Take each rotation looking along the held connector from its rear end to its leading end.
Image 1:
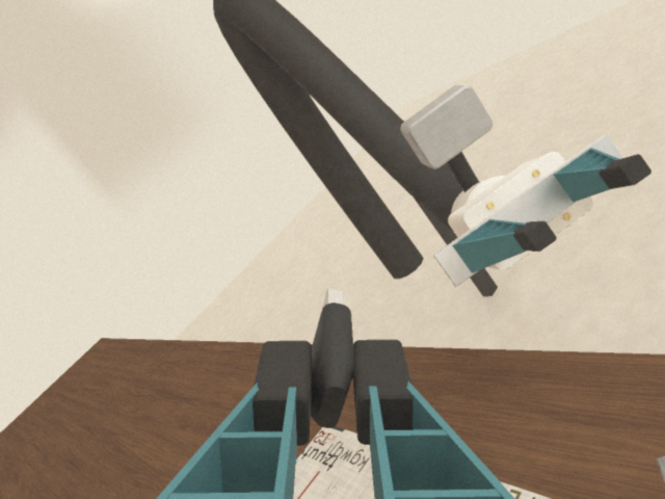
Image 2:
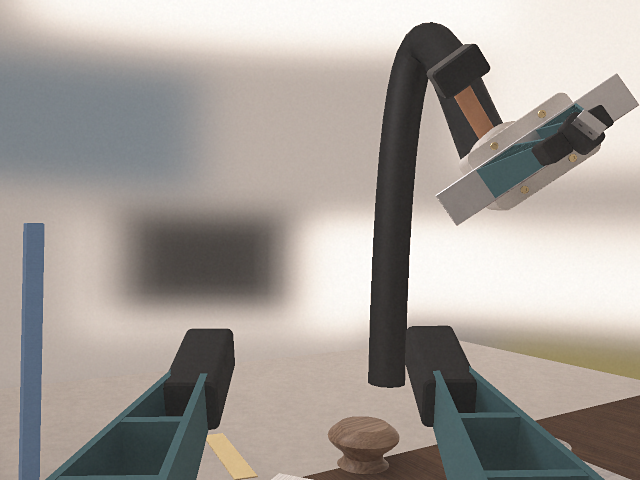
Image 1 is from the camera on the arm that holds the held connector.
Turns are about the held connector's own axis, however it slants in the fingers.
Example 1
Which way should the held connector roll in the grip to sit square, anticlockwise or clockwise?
anticlockwise

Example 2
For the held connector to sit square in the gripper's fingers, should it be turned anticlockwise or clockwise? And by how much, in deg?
14 degrees anticlockwise
